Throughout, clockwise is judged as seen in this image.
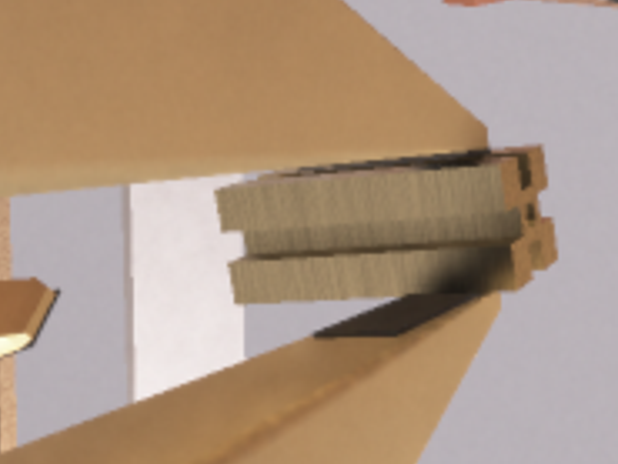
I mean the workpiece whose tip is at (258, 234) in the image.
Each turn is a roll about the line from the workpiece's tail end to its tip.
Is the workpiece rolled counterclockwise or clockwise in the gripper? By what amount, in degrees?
Counterclockwise, 7°
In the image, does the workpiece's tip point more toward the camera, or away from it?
Away
